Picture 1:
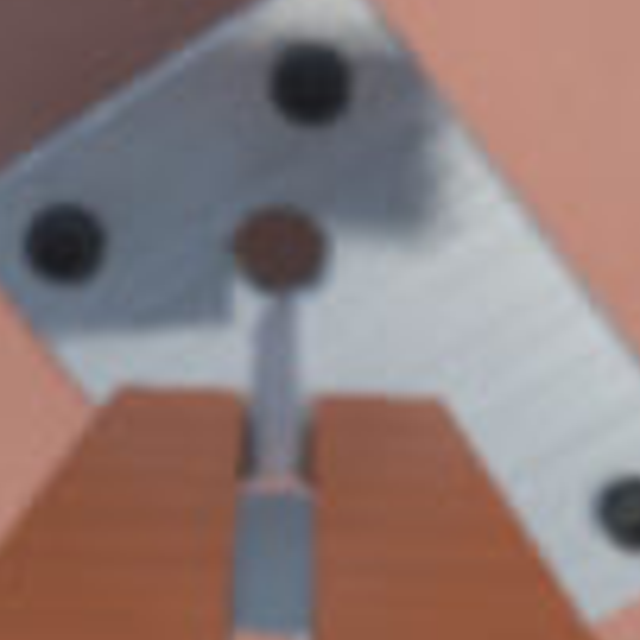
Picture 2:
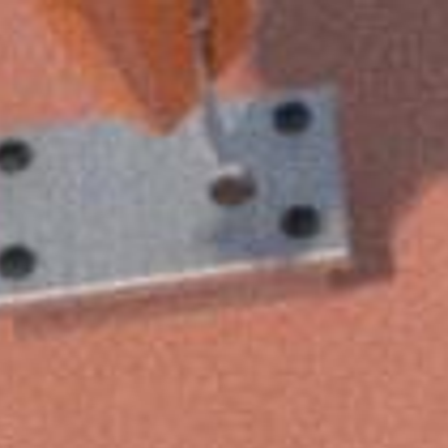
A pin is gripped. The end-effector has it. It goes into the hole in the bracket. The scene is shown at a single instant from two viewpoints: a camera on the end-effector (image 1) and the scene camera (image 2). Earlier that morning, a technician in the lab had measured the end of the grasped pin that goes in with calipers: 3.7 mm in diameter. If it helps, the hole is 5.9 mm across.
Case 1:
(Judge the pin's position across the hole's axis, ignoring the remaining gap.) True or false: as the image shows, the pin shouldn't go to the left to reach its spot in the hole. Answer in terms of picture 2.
True
